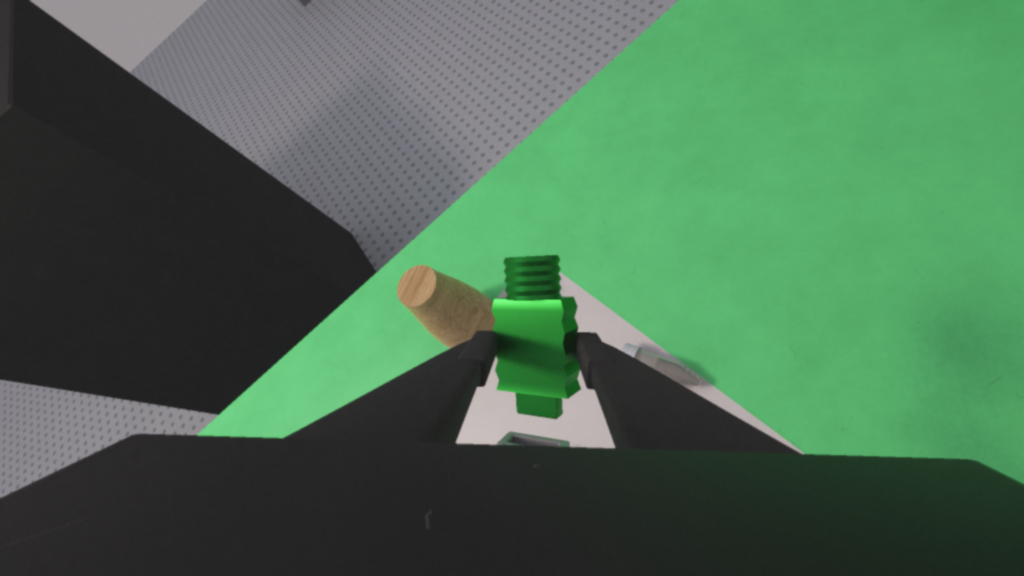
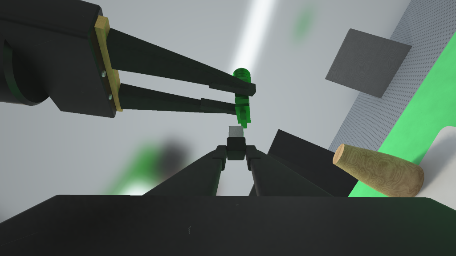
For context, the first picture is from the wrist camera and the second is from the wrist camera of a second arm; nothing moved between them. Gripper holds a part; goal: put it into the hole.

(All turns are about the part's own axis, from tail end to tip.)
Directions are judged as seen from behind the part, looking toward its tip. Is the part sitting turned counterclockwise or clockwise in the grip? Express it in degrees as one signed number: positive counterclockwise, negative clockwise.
-27.7

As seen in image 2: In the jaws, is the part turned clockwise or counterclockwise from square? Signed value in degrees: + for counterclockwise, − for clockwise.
27.7

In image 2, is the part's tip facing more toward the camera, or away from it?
toward

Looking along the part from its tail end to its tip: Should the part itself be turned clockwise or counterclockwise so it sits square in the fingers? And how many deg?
counterclockwise, 27.7°
